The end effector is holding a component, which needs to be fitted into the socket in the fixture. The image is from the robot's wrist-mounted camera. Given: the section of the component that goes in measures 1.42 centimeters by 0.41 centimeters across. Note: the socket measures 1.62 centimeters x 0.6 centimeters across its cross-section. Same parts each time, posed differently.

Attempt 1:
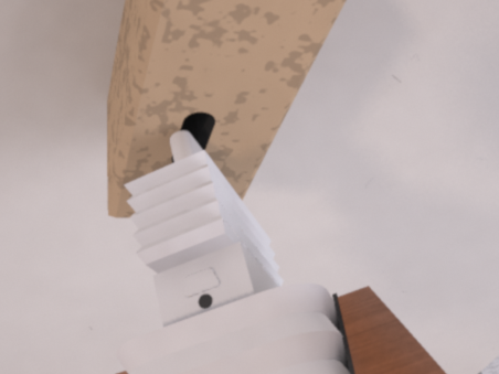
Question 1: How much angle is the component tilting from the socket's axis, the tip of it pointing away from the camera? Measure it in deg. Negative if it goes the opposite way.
-2
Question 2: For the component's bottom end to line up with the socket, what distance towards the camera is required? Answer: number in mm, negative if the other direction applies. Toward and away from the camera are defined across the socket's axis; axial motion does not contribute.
1.8
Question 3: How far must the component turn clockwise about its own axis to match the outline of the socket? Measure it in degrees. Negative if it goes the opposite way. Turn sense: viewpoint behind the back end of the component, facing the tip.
36
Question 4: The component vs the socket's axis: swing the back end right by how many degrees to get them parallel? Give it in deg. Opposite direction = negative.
-6
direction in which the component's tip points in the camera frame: [-0.24, -0.89, 0.38]
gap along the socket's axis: 0.7 mm

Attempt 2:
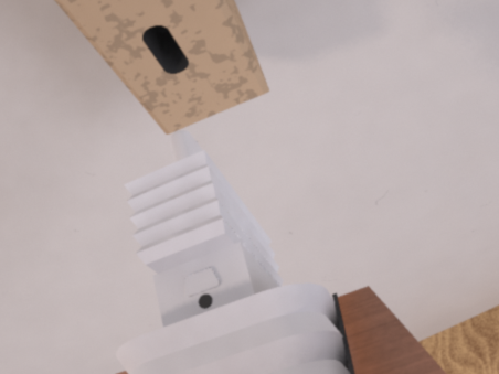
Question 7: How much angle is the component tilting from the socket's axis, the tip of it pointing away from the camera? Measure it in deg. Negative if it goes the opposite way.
0
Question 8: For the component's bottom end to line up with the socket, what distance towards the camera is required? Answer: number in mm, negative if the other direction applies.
0.0
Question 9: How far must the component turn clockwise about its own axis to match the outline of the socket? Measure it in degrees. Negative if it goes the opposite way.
0
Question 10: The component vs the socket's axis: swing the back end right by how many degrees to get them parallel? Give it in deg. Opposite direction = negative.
0
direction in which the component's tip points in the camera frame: [-0.24, -0.89, 0.38]
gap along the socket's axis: 28.8 mm

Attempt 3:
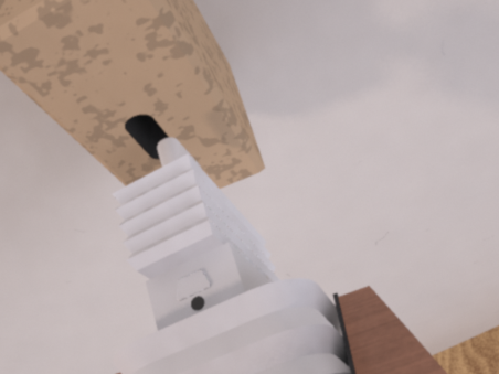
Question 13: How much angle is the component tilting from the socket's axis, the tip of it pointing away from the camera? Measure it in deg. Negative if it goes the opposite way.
1
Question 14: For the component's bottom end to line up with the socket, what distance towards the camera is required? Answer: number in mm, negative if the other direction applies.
-1.4
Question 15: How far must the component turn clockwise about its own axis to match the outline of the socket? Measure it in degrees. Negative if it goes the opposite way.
2
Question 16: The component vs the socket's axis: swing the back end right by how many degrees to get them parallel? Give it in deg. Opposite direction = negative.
-2
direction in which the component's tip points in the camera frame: [-0.29, -0.87, 0.40]
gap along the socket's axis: 7.3 mm

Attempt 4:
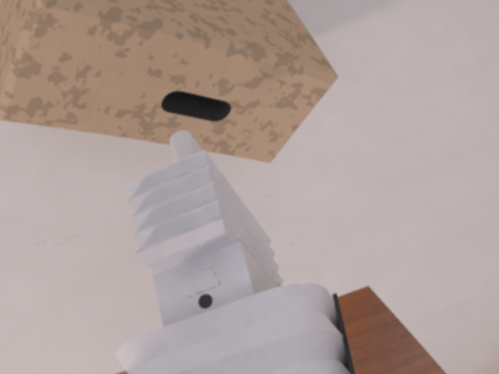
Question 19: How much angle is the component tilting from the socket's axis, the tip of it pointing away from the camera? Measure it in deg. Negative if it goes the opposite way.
-5
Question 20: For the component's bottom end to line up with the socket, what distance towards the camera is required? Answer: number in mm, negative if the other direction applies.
-3.2
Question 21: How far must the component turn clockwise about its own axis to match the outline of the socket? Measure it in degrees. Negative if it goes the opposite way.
-38
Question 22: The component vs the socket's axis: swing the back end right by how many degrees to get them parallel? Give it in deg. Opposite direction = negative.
4
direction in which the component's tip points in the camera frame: [-0.24, -0.89, 0.38]
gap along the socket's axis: 13.9 mm

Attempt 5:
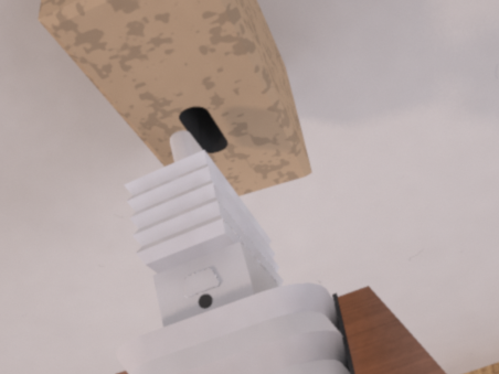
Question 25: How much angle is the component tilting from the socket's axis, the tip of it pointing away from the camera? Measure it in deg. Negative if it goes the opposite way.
0
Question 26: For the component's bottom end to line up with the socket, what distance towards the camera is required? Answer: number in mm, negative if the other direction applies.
-3.5
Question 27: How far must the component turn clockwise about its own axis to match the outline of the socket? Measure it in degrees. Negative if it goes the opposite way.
0
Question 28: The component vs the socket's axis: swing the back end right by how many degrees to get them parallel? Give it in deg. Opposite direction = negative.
-6
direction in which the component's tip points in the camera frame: [-0.24, -0.89, 0.38]
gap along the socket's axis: 7.2 mm

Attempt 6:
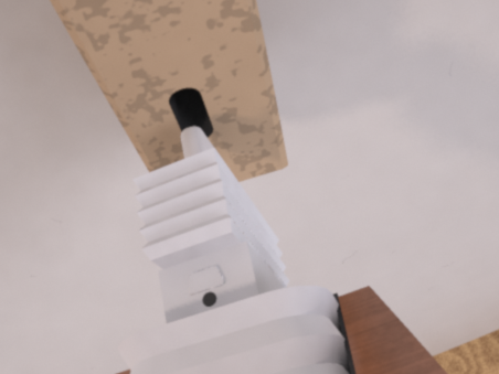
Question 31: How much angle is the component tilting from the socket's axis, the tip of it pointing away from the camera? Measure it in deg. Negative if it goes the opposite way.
0
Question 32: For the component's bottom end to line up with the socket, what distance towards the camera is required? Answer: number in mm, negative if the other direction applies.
4.4
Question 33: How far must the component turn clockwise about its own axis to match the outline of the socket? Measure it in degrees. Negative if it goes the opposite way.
9
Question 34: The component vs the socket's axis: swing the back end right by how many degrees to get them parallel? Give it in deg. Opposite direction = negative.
2
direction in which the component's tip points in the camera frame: [-0.20, -0.90, 0.38]
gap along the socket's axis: 4.3 mm

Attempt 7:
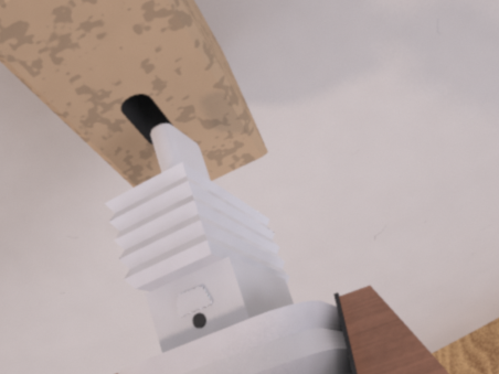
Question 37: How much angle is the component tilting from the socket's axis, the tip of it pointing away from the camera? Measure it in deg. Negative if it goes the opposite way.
-10
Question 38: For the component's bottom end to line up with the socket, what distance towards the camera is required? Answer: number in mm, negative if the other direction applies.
-0.7
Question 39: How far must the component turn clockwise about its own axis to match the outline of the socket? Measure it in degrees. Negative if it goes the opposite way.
7
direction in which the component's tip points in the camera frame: [-0.31, -0.92, 0.24]
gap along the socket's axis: 6.8 mm

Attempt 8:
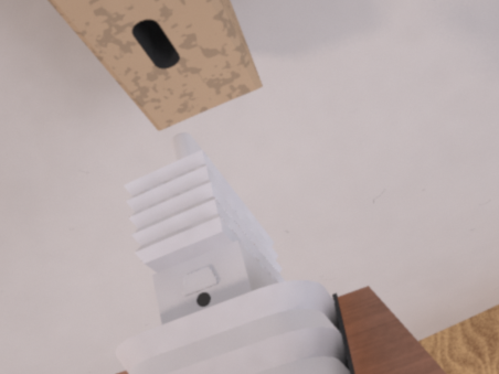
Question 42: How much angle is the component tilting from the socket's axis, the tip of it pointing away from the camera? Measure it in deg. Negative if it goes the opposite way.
1
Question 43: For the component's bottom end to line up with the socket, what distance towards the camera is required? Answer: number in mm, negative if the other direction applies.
3.1
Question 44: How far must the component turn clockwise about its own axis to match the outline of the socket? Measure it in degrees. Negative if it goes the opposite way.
1
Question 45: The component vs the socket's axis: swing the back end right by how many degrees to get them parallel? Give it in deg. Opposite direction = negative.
0
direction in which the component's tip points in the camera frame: [-0.24, -0.88, 0.40]
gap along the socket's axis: 28.8 mm
